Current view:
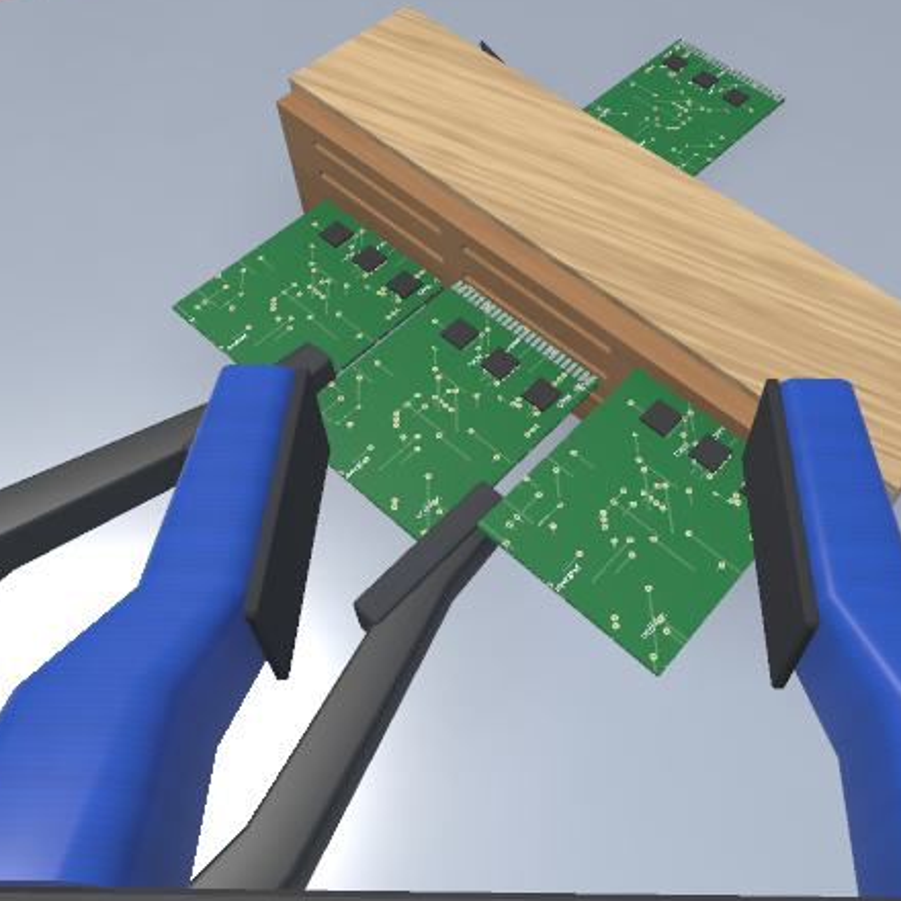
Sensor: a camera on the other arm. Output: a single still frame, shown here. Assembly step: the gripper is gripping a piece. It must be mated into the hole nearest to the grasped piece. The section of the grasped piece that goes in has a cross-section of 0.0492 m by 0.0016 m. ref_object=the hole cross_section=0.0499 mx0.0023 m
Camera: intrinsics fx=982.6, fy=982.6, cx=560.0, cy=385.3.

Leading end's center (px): (528, 329)
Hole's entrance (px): (532, 324)
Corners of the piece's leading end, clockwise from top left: (461, 279), (600, 378), (599, 382), (461, 283)
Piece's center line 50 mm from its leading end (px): (388, 452)
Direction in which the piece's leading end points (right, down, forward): [0.65, -0.61, 0.45]
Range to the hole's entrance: 25.7 cm
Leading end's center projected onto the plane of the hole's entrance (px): (532, 325)
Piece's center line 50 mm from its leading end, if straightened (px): (388, 452)
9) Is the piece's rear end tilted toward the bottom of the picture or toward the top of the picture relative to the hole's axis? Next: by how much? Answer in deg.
0.0°
